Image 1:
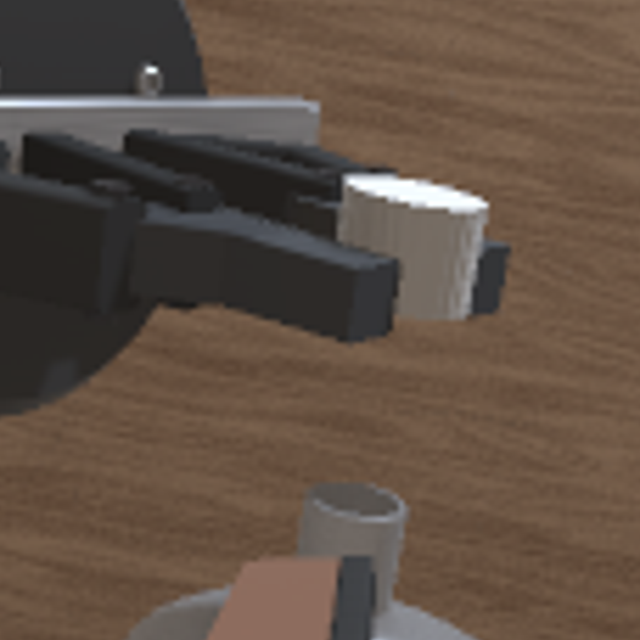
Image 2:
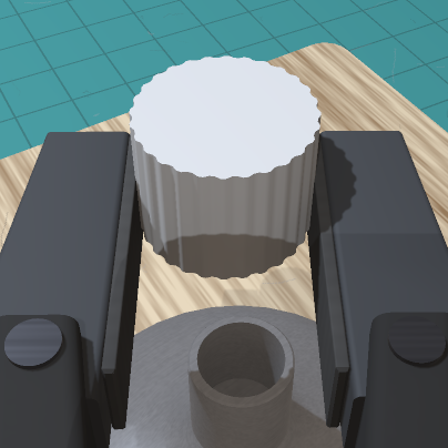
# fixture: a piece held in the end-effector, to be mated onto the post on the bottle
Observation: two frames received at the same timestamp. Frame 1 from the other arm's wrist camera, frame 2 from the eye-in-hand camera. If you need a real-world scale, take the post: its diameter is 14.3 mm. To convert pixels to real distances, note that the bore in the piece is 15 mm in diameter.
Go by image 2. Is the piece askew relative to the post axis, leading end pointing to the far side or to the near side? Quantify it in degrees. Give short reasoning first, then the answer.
If it were straight, the piece would be seen about 44° from end-on
It's seen about 44° from end-on
Its top leans 44 - 44 = 0°
=> 0°
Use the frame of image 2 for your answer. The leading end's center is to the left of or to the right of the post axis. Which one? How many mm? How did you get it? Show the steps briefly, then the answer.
Leading end at (225, 212), post at (241, 358)
Gap along the axis ≈ 28.0 mm
Pushed straight on, it lands at (226, 358)
Its miss has a component of 15.2 px left
Scale that way ≈ 7.53 px/mm
Offset = 15.2 / 7.53 = 2.0 mm
=> 2.0 mm left
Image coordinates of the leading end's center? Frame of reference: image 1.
(398, 300)
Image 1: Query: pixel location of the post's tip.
(357, 499)
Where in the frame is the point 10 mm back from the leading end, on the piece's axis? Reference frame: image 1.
(410, 224)
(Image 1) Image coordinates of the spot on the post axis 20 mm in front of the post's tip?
(380, 360)
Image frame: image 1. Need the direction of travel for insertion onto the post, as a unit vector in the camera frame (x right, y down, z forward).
[-0.18, 0.91, 0.38]
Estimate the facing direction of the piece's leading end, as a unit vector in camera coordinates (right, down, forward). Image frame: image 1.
[-0.18, 0.91, 0.38]
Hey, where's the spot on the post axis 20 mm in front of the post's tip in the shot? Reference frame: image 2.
(243, 260)
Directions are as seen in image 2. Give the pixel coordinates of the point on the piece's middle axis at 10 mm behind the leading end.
(225, 144)
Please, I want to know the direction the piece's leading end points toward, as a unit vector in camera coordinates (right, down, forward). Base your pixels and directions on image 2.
[-0.01, 0.72, 0.70]
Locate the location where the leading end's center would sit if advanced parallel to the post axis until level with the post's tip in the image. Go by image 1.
(364, 496)
